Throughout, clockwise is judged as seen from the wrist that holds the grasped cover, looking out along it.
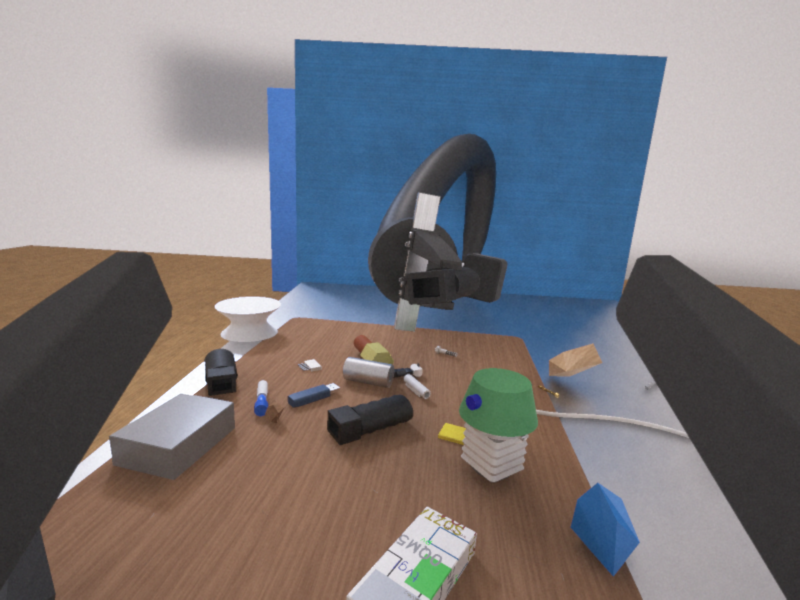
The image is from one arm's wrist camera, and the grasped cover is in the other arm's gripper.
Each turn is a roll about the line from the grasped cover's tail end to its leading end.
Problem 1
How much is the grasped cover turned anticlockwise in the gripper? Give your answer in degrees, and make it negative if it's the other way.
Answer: -17
